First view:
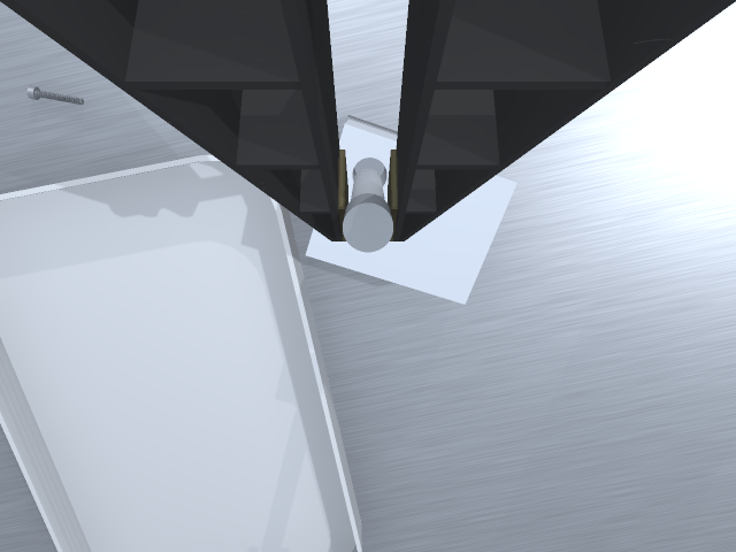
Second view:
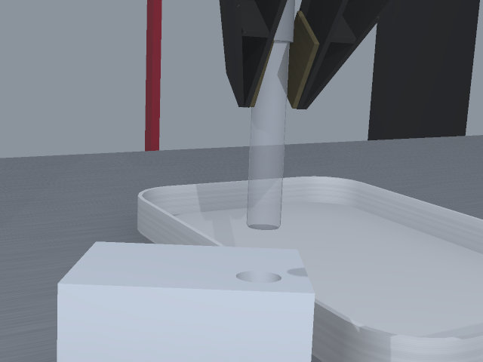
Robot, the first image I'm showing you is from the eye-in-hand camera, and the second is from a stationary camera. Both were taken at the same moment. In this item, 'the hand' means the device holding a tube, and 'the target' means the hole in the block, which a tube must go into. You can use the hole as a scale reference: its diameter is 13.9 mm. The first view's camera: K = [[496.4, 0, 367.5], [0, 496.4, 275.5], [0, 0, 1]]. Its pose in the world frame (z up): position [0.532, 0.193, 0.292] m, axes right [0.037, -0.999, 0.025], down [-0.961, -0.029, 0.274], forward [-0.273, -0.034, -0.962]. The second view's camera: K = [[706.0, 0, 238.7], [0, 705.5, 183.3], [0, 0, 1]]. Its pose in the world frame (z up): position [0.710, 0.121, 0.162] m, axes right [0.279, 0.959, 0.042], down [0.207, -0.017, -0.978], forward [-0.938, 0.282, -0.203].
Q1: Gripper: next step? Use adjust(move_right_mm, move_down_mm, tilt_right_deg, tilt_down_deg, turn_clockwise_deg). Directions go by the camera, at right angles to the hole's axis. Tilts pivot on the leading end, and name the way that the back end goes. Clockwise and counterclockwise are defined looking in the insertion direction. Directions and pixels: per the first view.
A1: adjust(0.8, -0.1, 0, 0, 0)
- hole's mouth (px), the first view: [369, 175]
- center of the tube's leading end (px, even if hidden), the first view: [367, 181]
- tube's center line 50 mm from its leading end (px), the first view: [367, 212]
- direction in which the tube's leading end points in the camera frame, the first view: [0.00, -0.34, 0.94]
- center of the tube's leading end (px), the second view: [263, 227]
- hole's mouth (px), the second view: [258, 276]
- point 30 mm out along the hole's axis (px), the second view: [263, 179]
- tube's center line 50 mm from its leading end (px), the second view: [271, 59]
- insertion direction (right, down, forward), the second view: [-0.04, 0.99, 0.13]
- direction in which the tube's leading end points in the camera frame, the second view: [-0.04, 0.99, 0.13]
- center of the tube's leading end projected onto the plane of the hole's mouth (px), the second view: [261, 276]
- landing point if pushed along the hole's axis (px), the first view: [367, 175]
